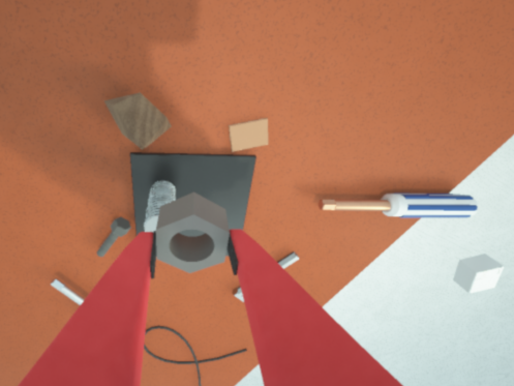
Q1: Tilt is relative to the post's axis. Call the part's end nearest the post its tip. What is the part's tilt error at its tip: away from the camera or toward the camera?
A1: The tip is off by 3.2° toward the camera.

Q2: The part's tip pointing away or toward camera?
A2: toward

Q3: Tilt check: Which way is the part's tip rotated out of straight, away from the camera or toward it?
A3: The tip is rotated 3.2° toward the camera.

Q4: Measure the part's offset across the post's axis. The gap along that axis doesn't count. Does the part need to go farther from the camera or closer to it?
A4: Farther from the camera, by 19.9 mm.

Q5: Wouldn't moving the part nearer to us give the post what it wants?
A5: No

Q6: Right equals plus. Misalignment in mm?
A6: 17.9 mm

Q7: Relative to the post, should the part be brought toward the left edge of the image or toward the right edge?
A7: It should be brought toward the left edge.

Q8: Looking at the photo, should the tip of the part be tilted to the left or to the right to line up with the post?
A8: To the left.
